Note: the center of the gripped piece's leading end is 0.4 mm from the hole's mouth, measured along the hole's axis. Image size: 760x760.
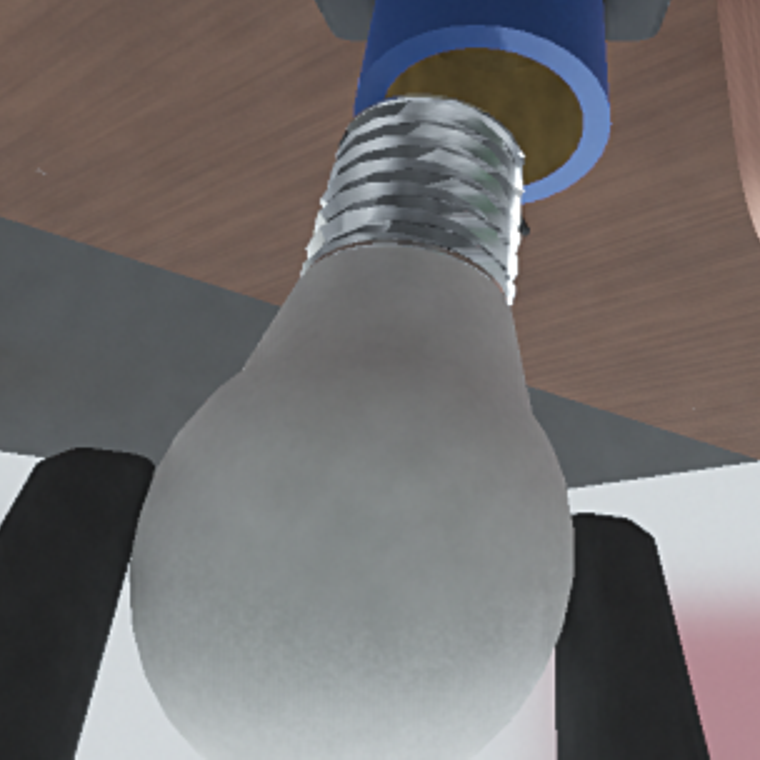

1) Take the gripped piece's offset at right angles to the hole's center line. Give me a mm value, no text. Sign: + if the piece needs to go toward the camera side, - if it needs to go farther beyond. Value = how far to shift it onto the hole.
3.5

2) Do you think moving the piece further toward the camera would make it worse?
No

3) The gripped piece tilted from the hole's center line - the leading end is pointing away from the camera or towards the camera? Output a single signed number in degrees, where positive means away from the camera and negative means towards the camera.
1

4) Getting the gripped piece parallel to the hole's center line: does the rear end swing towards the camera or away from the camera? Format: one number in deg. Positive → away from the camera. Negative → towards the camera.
1

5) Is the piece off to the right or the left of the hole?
It's off to the left.

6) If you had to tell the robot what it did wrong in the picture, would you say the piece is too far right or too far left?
I'd say it's too far left.

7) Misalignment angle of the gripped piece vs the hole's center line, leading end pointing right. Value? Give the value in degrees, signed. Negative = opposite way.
3

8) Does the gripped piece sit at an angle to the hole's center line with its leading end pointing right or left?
right

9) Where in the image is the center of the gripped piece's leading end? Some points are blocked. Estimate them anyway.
(432, 157)

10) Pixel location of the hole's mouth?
(482, 124)

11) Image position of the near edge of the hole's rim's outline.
(492, 48)

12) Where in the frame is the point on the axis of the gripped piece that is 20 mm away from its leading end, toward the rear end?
(388, 399)

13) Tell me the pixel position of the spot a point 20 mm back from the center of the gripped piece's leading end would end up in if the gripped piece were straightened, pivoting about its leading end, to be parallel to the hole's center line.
(403, 402)

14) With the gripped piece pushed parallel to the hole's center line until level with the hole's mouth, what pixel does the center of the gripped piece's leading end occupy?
(433, 152)
